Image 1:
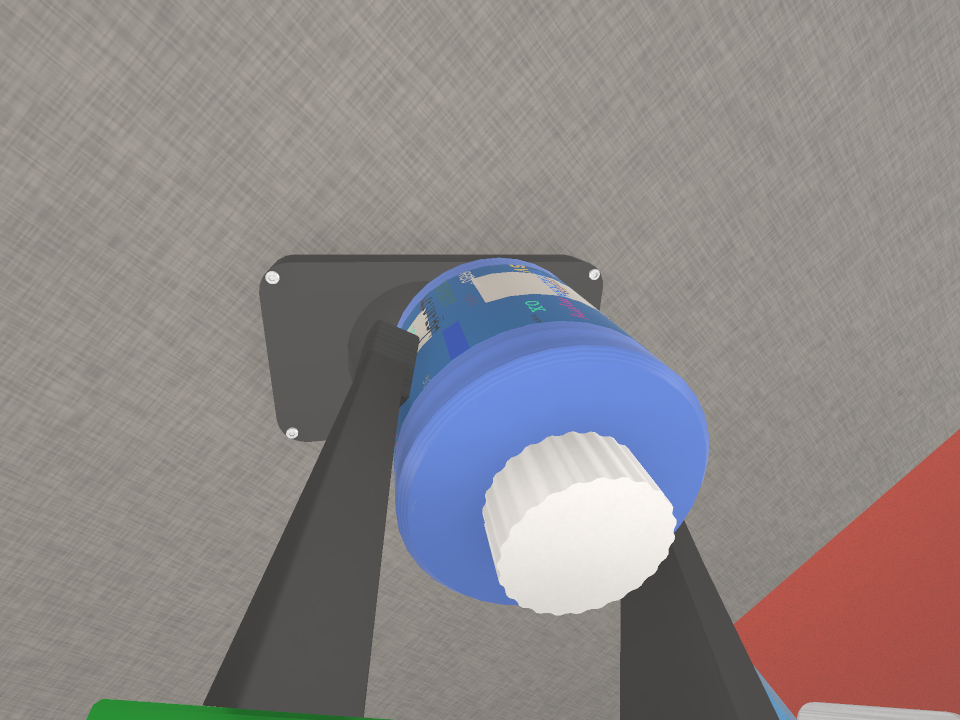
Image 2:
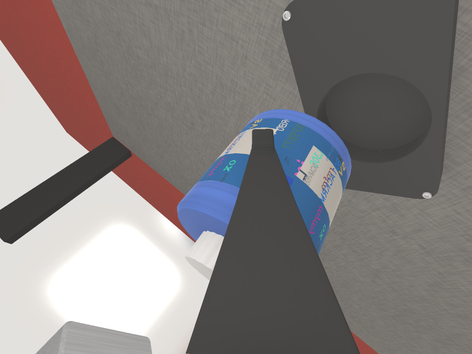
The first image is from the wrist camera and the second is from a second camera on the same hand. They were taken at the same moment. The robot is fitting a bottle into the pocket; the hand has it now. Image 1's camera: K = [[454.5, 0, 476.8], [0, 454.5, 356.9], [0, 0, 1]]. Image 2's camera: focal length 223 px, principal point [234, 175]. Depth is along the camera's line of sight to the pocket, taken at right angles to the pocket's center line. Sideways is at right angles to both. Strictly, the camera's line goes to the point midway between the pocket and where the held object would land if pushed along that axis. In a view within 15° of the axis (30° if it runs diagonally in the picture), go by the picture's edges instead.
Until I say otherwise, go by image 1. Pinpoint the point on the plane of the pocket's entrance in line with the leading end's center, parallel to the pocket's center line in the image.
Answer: [456, 307]
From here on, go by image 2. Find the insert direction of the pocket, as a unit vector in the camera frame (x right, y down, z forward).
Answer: [0.59, -0.64, 0.48]
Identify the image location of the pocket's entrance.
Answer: [365, 123]
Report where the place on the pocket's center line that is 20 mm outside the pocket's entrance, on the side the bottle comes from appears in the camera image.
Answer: [355, 141]
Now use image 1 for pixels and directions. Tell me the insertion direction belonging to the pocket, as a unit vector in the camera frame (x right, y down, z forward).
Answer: [-0.24, -0.37, 0.90]
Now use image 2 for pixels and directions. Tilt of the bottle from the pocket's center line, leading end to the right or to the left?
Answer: Left
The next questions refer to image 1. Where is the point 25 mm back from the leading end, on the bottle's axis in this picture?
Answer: [511, 394]
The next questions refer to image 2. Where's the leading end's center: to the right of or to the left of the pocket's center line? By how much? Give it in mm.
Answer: 25 mm left
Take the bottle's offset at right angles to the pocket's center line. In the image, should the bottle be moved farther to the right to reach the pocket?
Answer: Yes
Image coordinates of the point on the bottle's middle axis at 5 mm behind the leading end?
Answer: [289, 161]
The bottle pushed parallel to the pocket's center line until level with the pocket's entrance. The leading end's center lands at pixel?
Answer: [329, 108]
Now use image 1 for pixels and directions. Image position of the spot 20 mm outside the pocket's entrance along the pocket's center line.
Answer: [432, 374]
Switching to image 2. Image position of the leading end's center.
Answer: [292, 155]
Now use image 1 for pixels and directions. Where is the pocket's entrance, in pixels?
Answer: [425, 355]
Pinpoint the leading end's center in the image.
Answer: [491, 354]
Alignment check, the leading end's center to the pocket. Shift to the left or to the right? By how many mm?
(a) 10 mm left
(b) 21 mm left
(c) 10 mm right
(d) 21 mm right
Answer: b
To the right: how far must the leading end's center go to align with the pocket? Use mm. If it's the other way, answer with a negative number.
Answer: -21
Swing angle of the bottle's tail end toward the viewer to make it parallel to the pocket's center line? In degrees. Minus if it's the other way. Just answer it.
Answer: 1.7
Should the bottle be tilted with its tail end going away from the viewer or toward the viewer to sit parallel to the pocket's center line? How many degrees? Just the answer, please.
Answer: 1.7° toward
